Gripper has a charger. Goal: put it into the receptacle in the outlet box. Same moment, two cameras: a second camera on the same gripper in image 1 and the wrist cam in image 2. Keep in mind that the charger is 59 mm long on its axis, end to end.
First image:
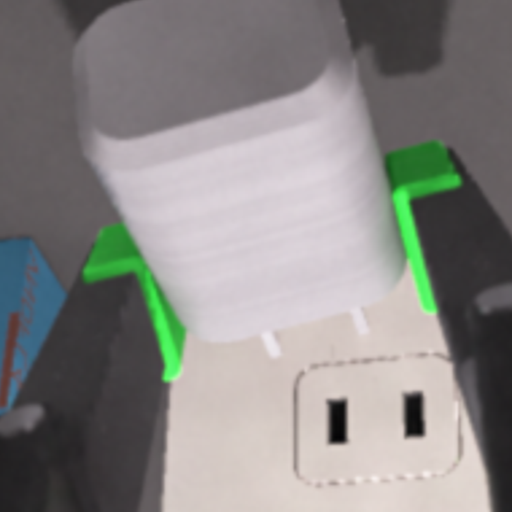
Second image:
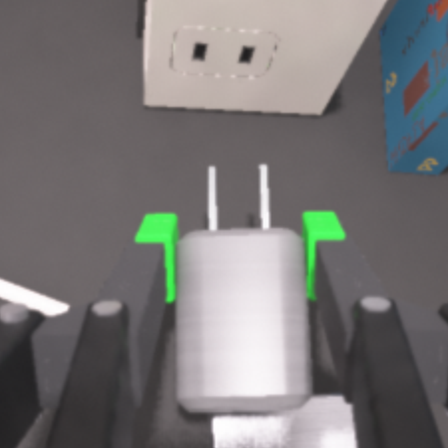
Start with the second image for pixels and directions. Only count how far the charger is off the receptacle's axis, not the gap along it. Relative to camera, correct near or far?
Far
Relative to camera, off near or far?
Near
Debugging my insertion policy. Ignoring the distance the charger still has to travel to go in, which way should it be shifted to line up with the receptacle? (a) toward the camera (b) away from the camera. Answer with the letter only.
b
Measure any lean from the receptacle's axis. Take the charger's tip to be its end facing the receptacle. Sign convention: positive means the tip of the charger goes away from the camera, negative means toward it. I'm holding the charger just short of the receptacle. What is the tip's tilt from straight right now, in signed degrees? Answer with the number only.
-2
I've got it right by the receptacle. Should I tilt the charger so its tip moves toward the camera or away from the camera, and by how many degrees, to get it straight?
Tip away from the camera, 2°
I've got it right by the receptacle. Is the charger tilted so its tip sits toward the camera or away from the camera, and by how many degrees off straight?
Tip toward the camera, 2°
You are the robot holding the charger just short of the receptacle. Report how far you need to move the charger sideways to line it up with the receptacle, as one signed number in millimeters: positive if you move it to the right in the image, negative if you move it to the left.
-2.7 mm
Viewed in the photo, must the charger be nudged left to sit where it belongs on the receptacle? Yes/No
Yes
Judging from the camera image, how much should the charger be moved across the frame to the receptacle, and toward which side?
2.7 mm toward the left
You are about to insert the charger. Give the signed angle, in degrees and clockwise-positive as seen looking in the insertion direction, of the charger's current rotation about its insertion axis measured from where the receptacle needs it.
-10°
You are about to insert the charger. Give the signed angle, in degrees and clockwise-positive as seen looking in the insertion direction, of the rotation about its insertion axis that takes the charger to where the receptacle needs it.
+10°
